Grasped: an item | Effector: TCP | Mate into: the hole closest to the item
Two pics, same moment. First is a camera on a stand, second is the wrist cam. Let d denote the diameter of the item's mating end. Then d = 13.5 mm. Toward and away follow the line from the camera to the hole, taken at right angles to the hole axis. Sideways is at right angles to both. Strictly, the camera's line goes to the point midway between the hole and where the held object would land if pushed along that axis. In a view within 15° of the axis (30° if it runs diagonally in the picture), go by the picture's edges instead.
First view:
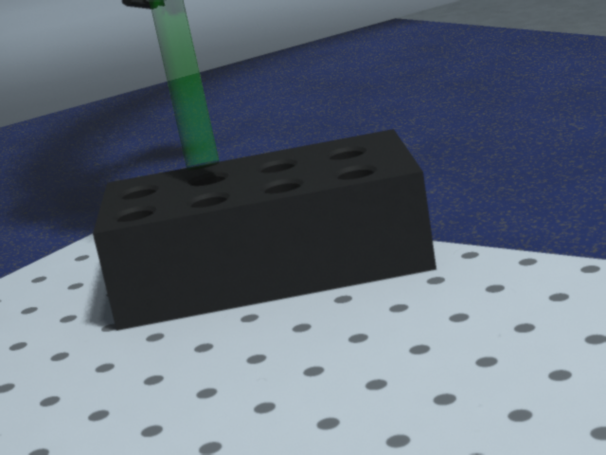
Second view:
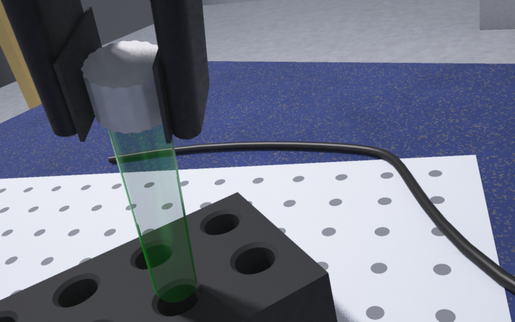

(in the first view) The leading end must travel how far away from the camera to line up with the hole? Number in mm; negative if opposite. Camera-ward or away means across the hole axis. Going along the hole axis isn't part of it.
-1

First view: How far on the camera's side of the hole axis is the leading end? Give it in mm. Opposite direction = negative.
-1

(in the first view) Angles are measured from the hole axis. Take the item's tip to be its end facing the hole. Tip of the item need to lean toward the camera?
No

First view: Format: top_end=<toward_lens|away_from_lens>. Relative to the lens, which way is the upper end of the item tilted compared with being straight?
top_end=away_from_lens

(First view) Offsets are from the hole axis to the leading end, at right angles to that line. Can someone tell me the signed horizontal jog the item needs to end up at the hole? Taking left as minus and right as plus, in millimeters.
+1 mm

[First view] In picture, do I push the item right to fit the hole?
Yes
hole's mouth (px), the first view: (207,179)
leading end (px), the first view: (203,166)
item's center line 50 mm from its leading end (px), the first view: (176,46)
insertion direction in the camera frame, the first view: [0.17, 0.93, 0.33]
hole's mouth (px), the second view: (177,296)
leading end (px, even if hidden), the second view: (175,284)
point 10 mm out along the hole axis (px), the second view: (168,273)
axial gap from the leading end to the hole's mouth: 5 mm
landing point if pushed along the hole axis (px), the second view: (180,296)
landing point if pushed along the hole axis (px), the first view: (205,178)

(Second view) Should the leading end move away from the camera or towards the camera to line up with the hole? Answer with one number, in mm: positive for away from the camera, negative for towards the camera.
1

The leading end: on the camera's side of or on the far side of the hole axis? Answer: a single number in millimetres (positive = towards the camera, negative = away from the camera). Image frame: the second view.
1

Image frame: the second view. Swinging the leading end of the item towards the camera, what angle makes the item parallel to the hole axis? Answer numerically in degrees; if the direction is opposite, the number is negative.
20.2
